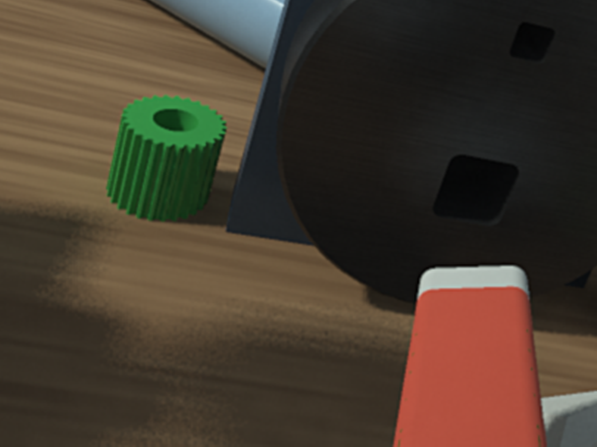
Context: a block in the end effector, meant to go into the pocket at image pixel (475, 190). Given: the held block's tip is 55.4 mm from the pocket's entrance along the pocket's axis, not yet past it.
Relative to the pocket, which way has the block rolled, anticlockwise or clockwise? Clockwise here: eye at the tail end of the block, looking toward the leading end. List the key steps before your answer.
Across its leading end, its midline runs from (422, 318) to (528, 315)
Matched to the pocket, that would run from (424, 301) to (525, 332)
So it's rolled about 20° anticlockwise
Answer: Anticlockwise
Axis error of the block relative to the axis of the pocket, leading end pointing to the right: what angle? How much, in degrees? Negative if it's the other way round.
7
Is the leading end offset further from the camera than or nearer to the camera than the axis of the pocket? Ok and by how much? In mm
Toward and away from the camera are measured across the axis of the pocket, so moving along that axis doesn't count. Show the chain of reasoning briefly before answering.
Leading end at (475, 317), pocket at (475, 190)
Gap along the axis ≈ 55.4 mm
Pushed straight in, it lands at (428, 133)
Its miss has a component of 68.5 px nearer to the camera
Scale that way ≈ 3.8 px/mm
Offset = 68.5 / 3.8 = 18.0 mm
Answer: 18.0 mm nearer
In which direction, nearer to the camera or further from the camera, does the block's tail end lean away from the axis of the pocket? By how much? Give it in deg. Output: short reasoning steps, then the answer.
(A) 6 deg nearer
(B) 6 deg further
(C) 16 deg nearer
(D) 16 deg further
Leading end at (475, 317)
20 mm back along its center line: (473, 399)
If it were straight, that would be at (503, 429)
The difference has a component of 31.4 px nearer to the camera
At about 5.65 px/mm, that's 31.4 / 5.65 = 5.6 mm
Its tail end leans asin(5.6 / 20) = 16° that way, so its leading end points further from the camera
Answer: C
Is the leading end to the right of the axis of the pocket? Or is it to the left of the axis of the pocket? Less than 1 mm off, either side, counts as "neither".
Left
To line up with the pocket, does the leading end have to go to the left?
No
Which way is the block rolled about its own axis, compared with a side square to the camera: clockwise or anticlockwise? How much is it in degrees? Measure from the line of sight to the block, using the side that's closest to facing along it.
3 deg anticlockwise
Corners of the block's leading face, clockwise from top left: (419, 268), (526, 265), (529, 364), (425, 368)
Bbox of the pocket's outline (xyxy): [429, 151, 522, 227]
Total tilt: 18 deg
